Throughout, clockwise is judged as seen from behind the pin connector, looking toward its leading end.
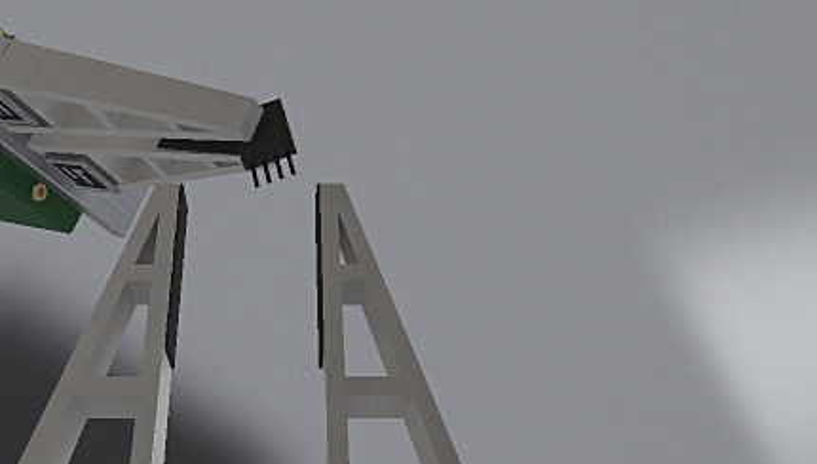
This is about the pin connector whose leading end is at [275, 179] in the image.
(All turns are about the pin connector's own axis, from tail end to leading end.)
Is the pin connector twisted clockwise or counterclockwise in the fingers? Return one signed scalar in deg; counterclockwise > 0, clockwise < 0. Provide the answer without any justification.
12
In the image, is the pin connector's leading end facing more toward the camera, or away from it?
toward
